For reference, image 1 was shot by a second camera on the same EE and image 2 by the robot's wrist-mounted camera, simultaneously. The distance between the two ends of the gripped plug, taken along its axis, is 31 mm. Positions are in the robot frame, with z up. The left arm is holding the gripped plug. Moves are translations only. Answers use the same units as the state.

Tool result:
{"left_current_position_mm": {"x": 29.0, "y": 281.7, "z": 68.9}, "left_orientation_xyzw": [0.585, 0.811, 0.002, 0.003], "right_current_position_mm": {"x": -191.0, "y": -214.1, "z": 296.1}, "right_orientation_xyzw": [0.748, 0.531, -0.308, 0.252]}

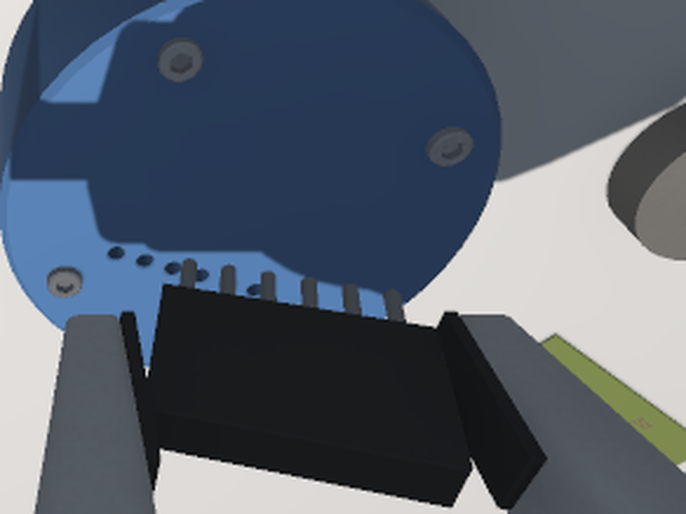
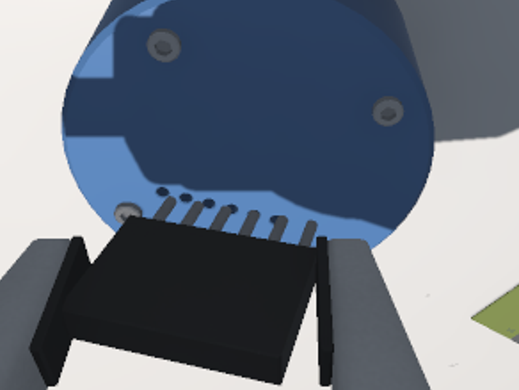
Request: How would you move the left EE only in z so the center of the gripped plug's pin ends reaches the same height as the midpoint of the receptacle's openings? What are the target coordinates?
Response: {"x": 29.0, "y": 281.7, "z": 47.2}
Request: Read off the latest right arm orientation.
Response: [0.748, 0.531, -0.308, 0.252]
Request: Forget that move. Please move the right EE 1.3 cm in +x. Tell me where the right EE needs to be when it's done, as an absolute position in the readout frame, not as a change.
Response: {"x": -178.0, "y": -214.1, "z": 296.1}
